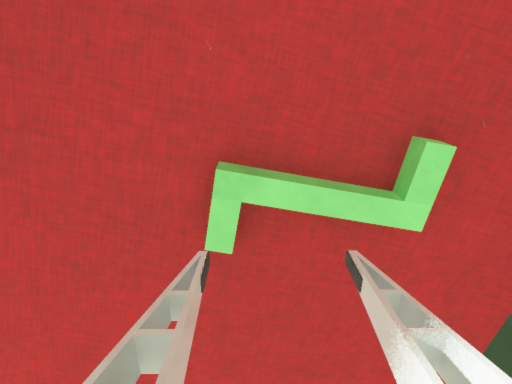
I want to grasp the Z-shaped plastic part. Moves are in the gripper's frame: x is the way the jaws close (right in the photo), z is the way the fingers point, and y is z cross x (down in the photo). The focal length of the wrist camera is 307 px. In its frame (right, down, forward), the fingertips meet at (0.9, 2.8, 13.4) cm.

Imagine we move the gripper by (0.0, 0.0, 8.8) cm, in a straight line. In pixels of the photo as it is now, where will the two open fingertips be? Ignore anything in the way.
(226, 187) and (310, 187)

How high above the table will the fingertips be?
3.6 cm

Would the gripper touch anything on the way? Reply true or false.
false
